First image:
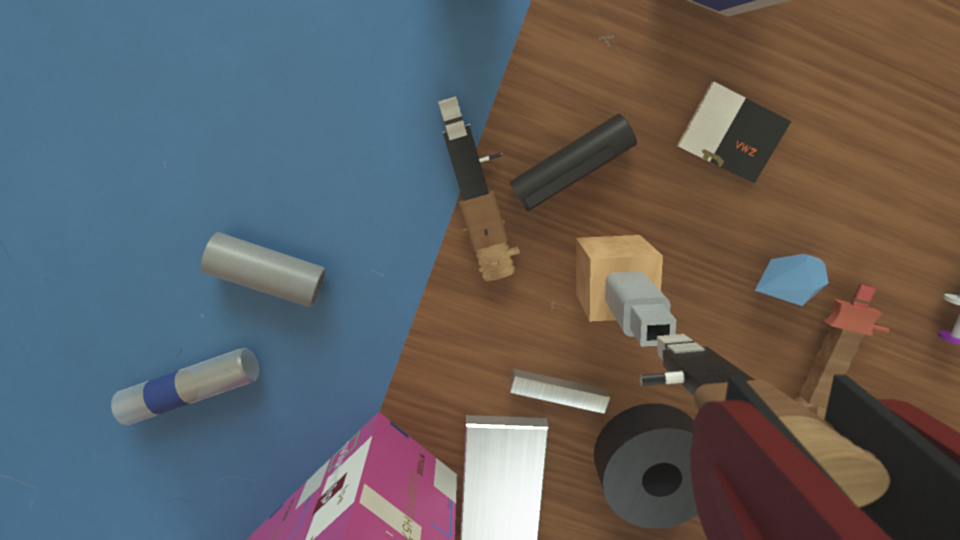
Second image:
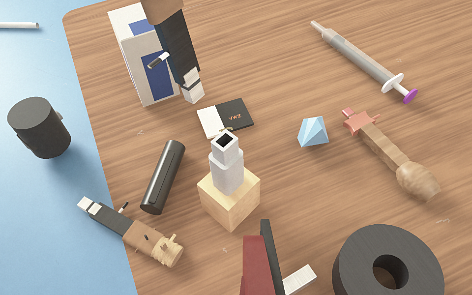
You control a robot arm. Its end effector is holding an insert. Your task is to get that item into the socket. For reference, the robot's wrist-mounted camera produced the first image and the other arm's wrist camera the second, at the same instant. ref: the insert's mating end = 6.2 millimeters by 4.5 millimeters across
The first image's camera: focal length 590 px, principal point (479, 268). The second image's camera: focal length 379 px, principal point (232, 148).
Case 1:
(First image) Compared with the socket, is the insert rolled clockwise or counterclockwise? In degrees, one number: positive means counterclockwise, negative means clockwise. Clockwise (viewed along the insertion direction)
3
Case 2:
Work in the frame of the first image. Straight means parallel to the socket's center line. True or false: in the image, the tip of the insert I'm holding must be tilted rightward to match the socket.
False
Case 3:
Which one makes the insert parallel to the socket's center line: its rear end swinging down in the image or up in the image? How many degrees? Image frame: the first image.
down, 10°
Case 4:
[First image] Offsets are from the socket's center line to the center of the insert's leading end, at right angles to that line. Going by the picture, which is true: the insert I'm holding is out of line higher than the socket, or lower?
higher
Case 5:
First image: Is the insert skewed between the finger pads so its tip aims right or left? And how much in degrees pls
right, 2°
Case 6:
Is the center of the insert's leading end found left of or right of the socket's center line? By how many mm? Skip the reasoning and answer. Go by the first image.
left, 6 mm
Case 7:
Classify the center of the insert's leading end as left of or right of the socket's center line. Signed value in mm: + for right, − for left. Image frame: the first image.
-6
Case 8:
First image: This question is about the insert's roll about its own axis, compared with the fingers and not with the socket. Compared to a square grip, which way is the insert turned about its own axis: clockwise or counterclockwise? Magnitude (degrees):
counterclockwise, 5°
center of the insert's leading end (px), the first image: (670, 344)
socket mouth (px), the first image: (658, 332)
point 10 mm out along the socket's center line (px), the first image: (669, 348)
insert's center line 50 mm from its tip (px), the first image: (775, 430)
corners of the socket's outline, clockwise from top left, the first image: (647, 325), (670, 324), (669, 339), (646, 340)
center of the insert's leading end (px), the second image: (195, 97)
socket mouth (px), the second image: (224, 140)
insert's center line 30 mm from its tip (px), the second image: (171, 27)
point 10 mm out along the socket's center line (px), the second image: (223, 125)
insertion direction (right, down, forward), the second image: [0.04, 0.57, 0.82]
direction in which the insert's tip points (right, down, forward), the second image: [0.18, 0.65, 0.74]
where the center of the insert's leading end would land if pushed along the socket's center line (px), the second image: (202, 137)
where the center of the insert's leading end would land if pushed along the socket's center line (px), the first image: (640, 305)
